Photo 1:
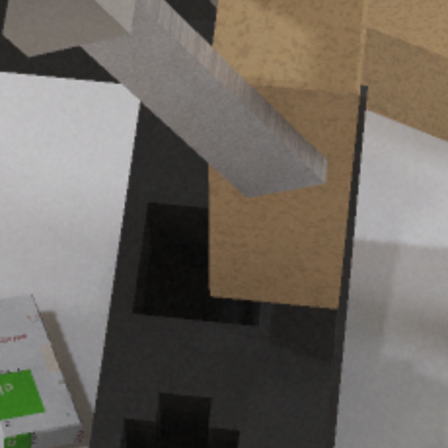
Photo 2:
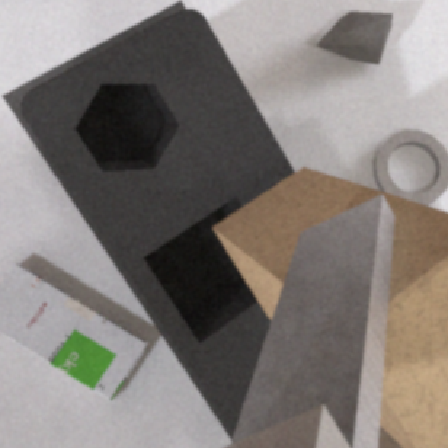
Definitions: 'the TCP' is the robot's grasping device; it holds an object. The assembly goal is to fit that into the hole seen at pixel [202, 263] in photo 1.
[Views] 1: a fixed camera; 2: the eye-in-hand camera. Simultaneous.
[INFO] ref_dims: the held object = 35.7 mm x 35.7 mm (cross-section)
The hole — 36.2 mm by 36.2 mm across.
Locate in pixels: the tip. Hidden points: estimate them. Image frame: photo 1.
(280, 247)

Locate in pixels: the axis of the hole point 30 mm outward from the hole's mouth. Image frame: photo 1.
(201, 214)

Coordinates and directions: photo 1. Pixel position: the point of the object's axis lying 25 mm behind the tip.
(282, 206)

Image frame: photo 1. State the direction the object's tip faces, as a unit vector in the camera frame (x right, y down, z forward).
[0.02, 0.49, 0.87]

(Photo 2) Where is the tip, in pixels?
(284, 239)

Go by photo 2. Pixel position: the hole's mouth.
(218, 269)

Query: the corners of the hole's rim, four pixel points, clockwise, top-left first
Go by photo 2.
(142, 257), (236, 196), (287, 280), (199, 343)

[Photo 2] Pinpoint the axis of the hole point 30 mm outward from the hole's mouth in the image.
(240, 290)

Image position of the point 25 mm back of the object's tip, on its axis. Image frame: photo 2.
(309, 254)

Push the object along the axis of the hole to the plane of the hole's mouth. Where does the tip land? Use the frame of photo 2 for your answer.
(272, 232)

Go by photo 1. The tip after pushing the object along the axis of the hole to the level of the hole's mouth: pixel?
(278, 270)

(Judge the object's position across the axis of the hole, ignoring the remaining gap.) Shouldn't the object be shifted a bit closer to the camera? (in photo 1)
No

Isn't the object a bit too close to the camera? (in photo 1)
Yes

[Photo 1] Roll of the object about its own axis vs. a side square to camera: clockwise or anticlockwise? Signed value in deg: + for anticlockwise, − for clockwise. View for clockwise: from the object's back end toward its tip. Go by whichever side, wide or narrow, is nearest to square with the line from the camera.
-3

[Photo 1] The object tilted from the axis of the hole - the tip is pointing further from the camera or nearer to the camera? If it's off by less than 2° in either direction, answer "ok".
ok
